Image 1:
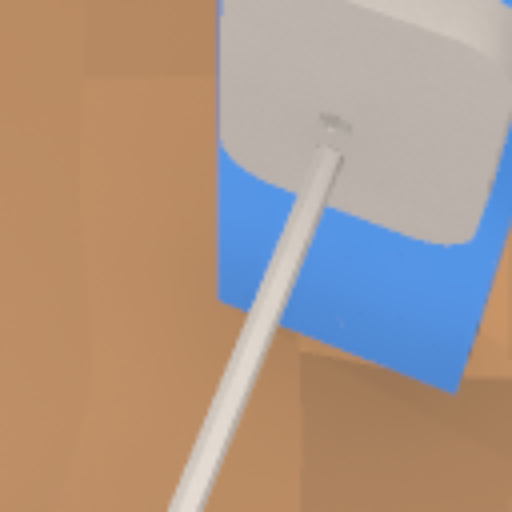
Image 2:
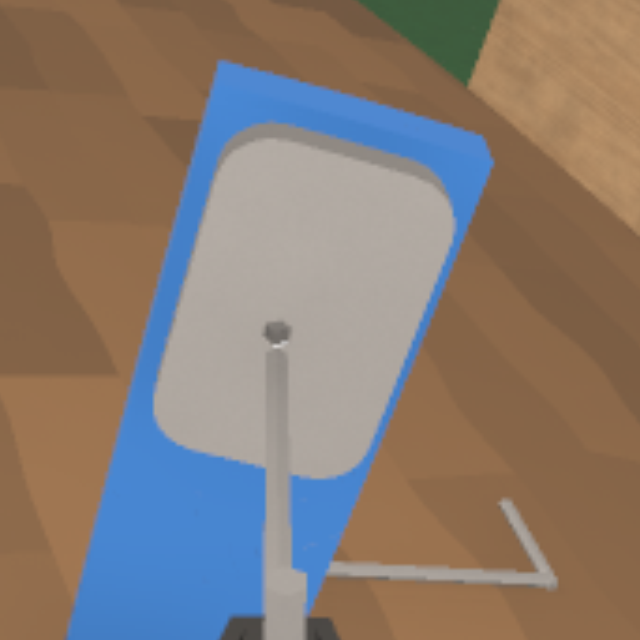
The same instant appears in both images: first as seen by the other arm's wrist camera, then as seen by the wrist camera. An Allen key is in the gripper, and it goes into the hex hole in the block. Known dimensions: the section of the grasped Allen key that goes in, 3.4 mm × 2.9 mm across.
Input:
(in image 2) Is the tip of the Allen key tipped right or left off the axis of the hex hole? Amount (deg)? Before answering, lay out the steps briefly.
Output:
Tip at [276, 357]
50 mm back along its center line: [278, 597]
If it were straight, that would be at [273, 595]
The difference has a component of 4.5 px right
At about 9.5 px/mm, that's 4.5 / 9.5 = 0.5 mm
Its tail end leans asin(0.5 / 50) = 1° that way, so its tip points left
Answer: 1° left
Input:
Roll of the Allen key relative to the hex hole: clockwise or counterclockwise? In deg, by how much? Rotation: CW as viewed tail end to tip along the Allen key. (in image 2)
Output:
Unclear from this view: probably between 4° counterclockwise and 45° counterclockwise. A closer look or another angle would help.
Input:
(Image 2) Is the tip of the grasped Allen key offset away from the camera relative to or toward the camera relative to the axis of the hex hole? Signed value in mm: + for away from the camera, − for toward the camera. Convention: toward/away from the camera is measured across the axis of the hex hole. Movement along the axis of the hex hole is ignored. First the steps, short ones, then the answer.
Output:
Image 2: tip at [276, 357], hex hole at [277, 333]
Image 1: tip at [331, 152], hex hole at [335, 124]
Let g be the gap along the axis, d the offset away from image 2's camera, and s the offset to the right in image 2
s ≈ -0.1 mm
In image 2 it looks 3.2 mm out along the axis: 0.48 g + 0.88 d = 3.2
In image 1 it looks 3.1 mm out along the axis: 0.9 g + 0.4 d - 0.17 s = 3.1
Solving: g = 2.4 mm, d = 2.3 mm
Answer: 2.3
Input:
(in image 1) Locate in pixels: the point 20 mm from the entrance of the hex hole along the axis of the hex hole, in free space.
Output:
[270, 278]
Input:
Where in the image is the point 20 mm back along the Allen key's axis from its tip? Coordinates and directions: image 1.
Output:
[268, 307]
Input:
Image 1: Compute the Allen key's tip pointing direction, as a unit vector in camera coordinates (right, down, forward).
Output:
[0.40, -0.79, 0.47]
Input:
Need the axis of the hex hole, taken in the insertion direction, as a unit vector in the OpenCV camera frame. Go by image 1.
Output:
[0.41, -0.78, 0.47]
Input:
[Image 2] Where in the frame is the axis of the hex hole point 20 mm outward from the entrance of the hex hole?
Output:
[276, 411]
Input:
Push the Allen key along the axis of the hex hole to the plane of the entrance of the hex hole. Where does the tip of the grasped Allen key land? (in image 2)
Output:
[276, 348]
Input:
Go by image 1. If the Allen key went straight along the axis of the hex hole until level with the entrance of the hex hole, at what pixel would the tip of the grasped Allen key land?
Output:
[338, 135]
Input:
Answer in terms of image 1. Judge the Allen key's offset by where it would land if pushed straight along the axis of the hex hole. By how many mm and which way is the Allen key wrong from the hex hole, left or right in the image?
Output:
0.8 mm right
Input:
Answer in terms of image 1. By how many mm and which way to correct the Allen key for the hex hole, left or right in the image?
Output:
0.8 mm left
